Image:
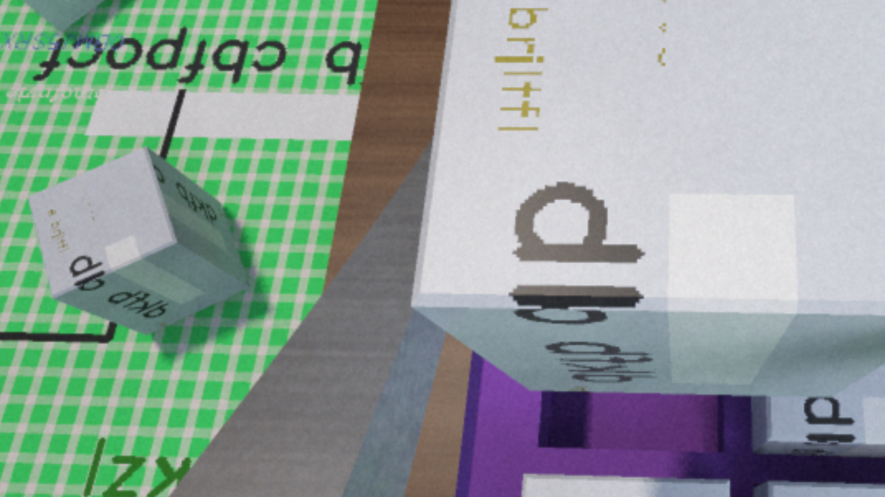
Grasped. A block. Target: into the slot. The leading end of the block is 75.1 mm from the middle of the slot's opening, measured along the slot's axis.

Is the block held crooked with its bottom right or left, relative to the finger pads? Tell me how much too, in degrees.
0°

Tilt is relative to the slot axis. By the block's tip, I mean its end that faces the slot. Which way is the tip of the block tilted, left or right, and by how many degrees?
Right, 2 degrees

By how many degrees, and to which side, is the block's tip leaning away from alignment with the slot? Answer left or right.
2 degrees, right

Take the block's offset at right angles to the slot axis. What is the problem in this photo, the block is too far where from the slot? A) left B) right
B

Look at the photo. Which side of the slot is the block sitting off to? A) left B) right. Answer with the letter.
B

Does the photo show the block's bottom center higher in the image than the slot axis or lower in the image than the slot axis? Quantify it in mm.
0 mm

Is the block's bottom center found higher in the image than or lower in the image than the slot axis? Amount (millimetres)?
0 mm

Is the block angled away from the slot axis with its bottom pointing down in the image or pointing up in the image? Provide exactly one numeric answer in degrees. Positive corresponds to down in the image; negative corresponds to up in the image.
-2

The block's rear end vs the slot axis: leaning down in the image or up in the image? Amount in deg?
down, 2°
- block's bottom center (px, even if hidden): (681, 251)
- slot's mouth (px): (633, 357)
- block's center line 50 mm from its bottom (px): (683, 74)
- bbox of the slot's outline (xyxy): [537, 270, 724, 452]
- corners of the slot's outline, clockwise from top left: (551, 270), (722, 274), (724, 452), (537, 447)
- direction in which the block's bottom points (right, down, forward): [0.04, 0.34, 0.94]
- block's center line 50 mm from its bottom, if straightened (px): (698, 53)
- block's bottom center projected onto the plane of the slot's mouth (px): (671, 359)
